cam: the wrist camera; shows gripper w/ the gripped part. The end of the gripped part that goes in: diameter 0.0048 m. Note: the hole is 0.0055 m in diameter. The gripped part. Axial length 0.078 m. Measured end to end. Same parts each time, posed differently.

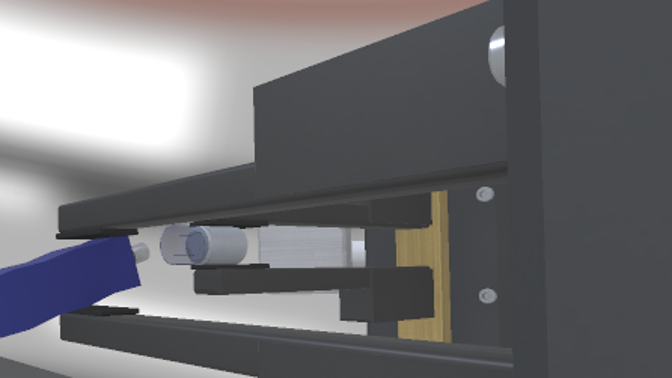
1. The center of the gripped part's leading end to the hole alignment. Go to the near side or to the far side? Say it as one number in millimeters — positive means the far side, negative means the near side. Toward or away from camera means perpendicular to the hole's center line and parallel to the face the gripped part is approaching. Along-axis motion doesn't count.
0

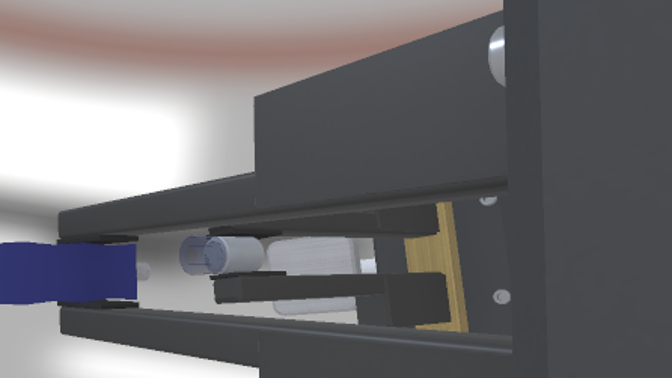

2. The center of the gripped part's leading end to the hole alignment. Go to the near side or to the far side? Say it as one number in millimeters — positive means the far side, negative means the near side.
0

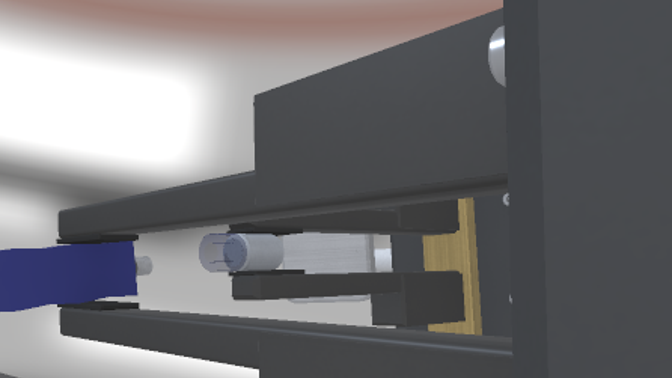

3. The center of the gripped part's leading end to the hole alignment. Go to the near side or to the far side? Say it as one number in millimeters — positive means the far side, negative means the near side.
0

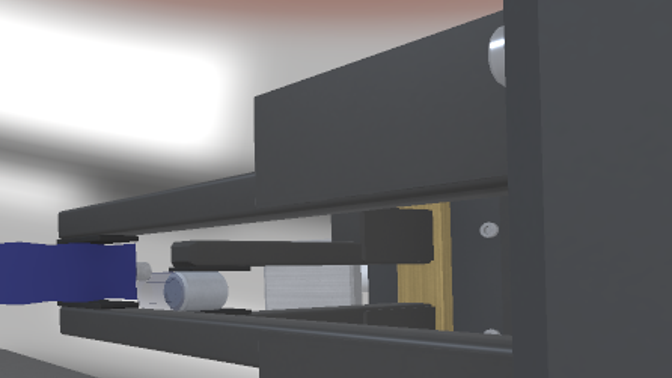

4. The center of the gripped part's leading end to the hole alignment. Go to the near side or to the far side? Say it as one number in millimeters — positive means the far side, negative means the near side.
1

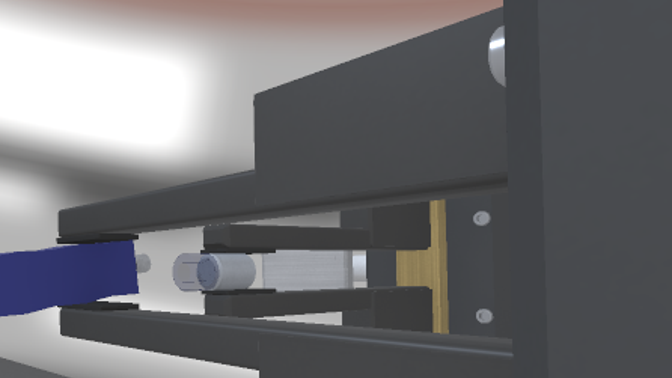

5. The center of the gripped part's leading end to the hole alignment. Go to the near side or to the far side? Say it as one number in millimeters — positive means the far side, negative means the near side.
4

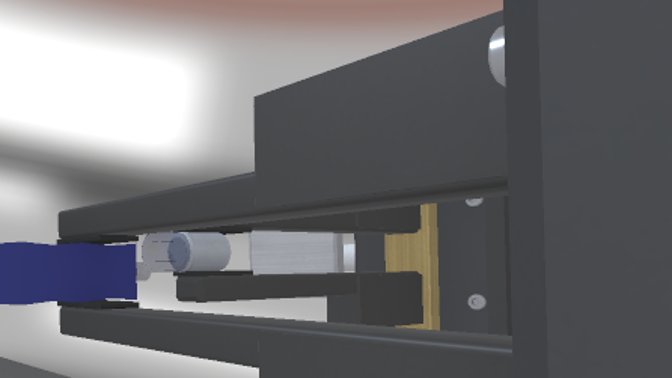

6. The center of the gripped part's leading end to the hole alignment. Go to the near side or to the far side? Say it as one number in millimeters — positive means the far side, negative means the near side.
0

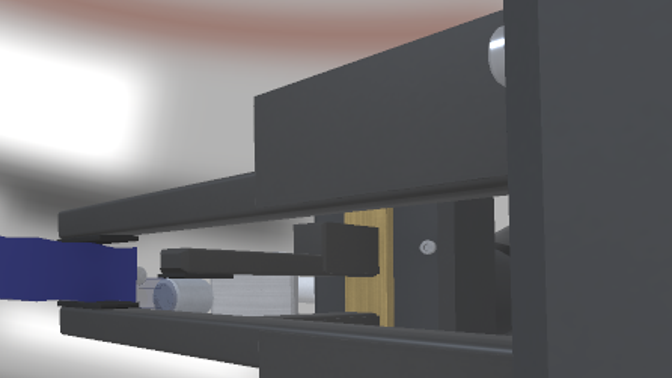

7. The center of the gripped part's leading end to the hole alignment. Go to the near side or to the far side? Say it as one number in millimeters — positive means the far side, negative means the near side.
0

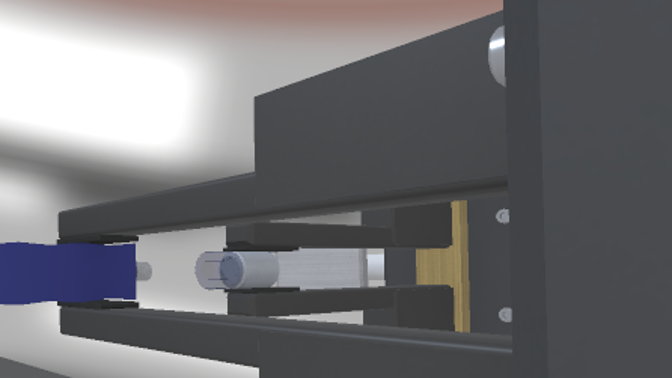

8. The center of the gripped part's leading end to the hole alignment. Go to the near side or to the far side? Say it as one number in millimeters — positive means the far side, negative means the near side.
0
